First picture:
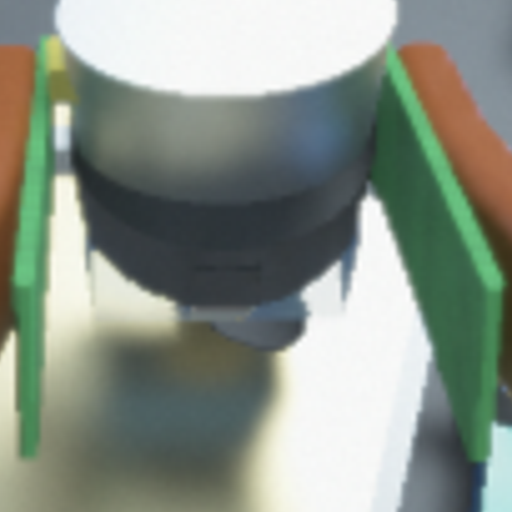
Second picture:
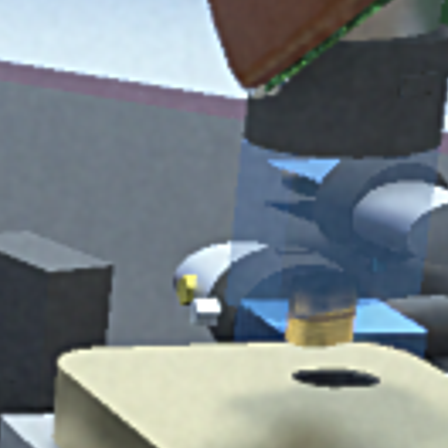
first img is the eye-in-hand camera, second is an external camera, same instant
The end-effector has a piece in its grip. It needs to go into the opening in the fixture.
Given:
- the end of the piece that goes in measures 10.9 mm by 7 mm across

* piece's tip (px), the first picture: (215, 294)
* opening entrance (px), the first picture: (256, 309)
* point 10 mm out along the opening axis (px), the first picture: (261, 278)
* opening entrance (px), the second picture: (335, 378)
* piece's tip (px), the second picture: (318, 339)
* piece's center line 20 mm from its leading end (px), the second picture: (334, 204)
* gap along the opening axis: 7 mm
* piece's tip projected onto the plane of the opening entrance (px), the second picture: (312, 383)
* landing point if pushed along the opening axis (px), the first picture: (213, 314)

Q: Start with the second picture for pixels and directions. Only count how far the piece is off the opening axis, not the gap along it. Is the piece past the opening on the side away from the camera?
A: No

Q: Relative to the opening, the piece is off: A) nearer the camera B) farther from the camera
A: A

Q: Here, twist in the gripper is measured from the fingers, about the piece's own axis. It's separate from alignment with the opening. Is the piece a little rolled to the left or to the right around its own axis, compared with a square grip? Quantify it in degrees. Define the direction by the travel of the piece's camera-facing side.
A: 0°

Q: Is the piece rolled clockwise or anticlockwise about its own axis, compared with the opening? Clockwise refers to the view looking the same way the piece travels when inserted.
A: anticlockwise
